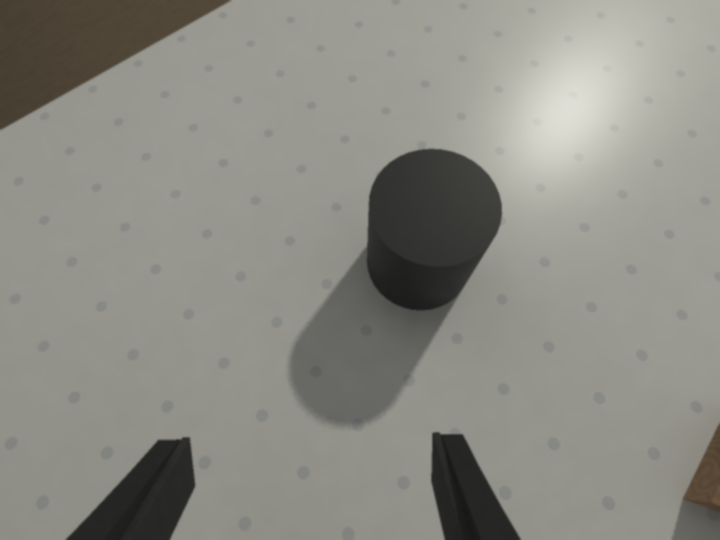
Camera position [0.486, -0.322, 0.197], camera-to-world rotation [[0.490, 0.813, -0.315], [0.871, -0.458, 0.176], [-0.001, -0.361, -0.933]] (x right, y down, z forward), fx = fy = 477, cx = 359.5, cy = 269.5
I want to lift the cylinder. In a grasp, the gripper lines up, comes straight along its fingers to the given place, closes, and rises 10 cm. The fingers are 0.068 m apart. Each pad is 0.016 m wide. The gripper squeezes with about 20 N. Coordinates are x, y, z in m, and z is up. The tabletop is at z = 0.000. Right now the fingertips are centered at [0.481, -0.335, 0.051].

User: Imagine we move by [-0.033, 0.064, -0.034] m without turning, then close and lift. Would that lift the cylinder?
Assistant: No.

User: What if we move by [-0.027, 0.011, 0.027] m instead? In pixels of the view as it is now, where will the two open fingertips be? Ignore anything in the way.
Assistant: [157, 338] and [425, 333]

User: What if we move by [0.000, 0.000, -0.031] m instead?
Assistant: [223, 460] and [418, 456]

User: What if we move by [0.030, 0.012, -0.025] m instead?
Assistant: [288, 529] and [501, 525]

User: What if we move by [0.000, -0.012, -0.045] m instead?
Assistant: [202, 477] and [386, 473]

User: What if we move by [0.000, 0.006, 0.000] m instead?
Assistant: [214, 449] and [449, 445]
